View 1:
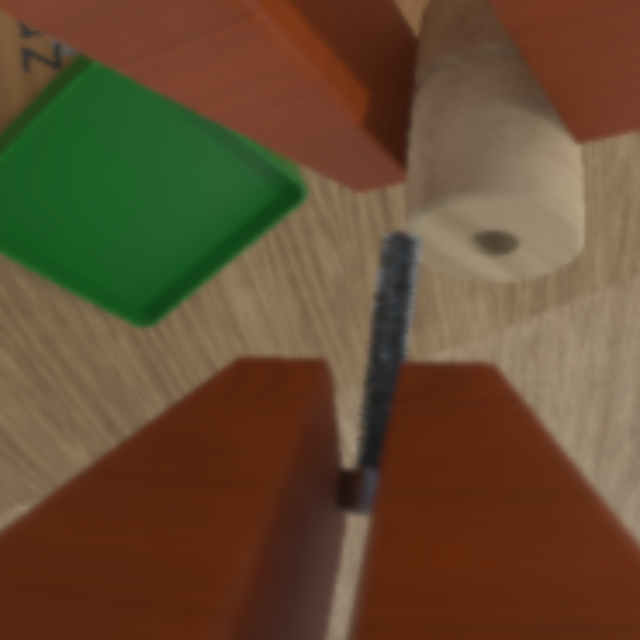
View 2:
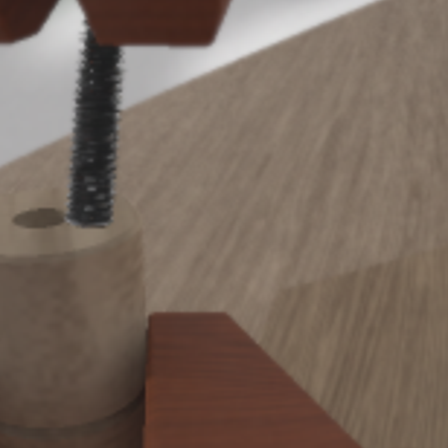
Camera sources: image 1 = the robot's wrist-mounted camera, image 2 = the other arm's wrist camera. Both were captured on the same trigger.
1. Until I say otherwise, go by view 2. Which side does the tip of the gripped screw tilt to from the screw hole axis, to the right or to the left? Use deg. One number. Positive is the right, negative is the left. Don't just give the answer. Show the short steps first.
Tip at (89, 222)
10 mm back along its center line: (101, 56)
If it were straight, that would be at (80, 57)
The difference has a component of 22.1 px to the right
At about 17.52 px/mm, that's 22.1 / 17.52 = 1.3 mm
Its rear end leans asin(1.3 / 10) = 7° that way, so its tip points to the left
Final answer: -7

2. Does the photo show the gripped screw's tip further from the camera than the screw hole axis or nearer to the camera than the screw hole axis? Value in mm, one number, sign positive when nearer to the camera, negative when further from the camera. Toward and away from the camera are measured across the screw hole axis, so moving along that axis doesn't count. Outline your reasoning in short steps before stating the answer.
View 2: tip at (89, 222), screw hole at (41, 218)
View 1: tip at (402, 238), screw hole at (493, 243)
Let g be the gap along the axis, d the offset away from view 2's camera, and s the offset to the right in view 2
s ≈ 3.1 mm
In view 2 it looks -0.5 mm out along the axis: 0.94 g + 0.34 d - 0.01 s = -0.5
In view 1 it looks -6.6 mm across the axis (right is positive): 0.54 d - 0.84 s = -6.6
Solving: g = 2.2 mm, d = -7.4 mm
Final answer: 7.4
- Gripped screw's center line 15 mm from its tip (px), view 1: (377, 442)
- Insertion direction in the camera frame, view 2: [0.02, 0.94, 0.33]
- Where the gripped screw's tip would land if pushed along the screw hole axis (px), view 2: (91, 255)
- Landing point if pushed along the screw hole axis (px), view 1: (404, 211)

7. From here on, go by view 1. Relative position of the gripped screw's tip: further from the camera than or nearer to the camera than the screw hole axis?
Nearer

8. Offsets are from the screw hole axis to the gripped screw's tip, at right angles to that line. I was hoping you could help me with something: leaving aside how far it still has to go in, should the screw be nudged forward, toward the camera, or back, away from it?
back
